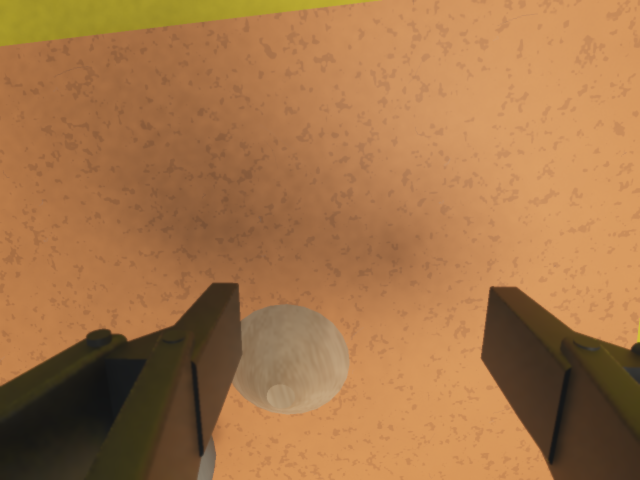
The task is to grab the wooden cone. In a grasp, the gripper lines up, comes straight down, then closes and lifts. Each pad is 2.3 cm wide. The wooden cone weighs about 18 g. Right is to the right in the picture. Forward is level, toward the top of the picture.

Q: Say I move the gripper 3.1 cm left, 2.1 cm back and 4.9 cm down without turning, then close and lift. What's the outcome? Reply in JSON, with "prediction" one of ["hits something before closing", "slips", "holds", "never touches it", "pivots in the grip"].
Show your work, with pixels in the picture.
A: Open fingertips: (193, 310) and (362, 312)
Their height above the table: 1.7 cm
Way in: clear.
Between the pads: nothing. They close 0.9 cm to the side of it.
Answer: {"prediction": "never touches it"}

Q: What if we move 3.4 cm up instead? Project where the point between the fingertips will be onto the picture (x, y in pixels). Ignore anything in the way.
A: (374, 397)

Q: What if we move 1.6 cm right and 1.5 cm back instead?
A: (413, 369)

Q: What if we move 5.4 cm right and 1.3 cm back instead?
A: (545, 365)

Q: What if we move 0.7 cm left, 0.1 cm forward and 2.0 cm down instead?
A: (335, 290)
